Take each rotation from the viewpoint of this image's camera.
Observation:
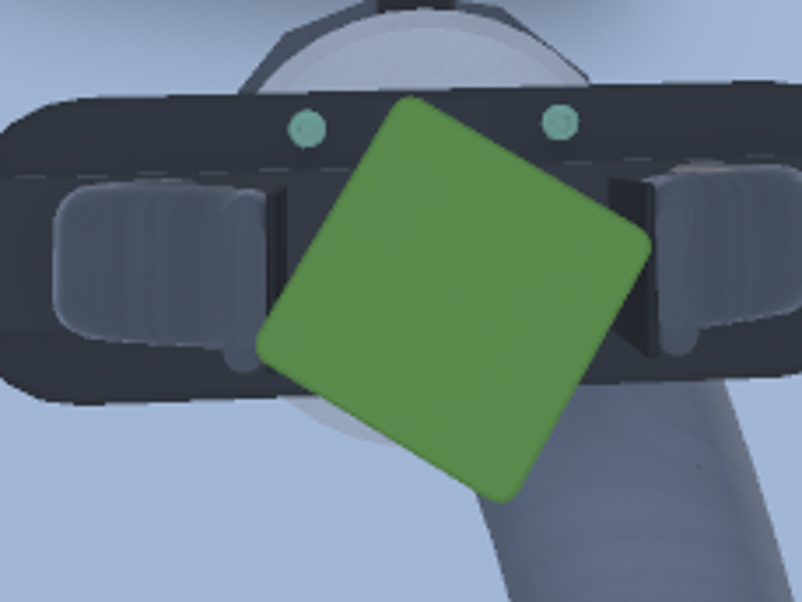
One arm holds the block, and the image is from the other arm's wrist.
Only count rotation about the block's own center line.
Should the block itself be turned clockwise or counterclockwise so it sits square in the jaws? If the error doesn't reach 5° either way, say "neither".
Counterclockwise
